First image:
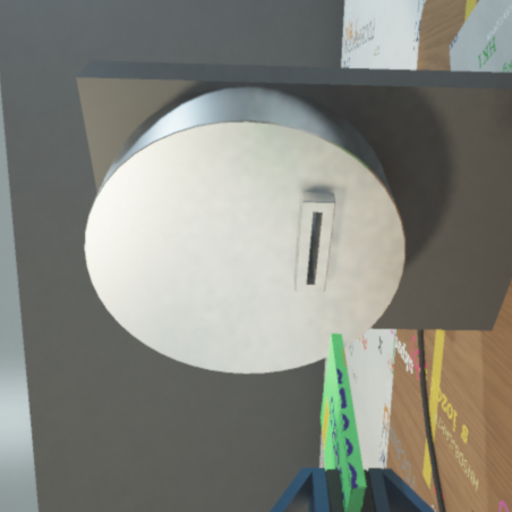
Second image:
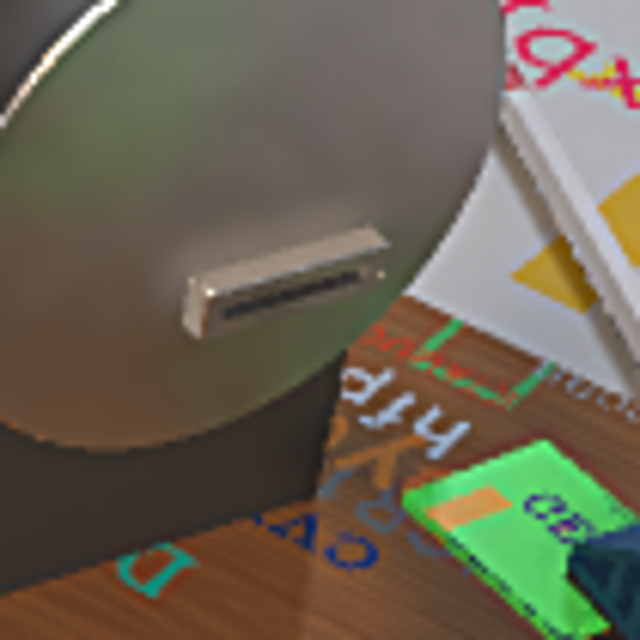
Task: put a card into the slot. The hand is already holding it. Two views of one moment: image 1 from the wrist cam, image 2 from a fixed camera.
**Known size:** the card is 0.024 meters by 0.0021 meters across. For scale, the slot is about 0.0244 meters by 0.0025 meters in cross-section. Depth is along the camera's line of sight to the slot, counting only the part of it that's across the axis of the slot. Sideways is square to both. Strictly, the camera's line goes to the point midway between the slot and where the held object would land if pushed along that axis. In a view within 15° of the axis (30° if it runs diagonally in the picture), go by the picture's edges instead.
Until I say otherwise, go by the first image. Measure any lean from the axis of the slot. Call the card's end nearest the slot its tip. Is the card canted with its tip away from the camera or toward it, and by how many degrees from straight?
Tip away from the camera, 4°
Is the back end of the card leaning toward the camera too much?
Yes
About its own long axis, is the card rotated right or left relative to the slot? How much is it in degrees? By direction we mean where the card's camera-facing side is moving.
0°
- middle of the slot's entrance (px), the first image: (314, 250)
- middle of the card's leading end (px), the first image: (330, 377)
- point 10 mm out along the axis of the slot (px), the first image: (317, 274)
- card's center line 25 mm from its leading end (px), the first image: (344, 492)
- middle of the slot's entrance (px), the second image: (295, 293)
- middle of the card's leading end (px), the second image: (472, 471)
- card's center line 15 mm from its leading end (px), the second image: (547, 536)
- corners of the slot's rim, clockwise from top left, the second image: (223, 307), (369, 265), (366, 279), (221, 321)
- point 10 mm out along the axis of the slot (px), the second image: (335, 333)
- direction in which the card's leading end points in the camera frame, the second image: [-0.48, -0.58, 0.66]
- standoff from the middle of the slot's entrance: 42.5 mm
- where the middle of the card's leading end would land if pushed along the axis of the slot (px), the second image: (295, 294)
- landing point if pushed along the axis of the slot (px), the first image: (314, 250)
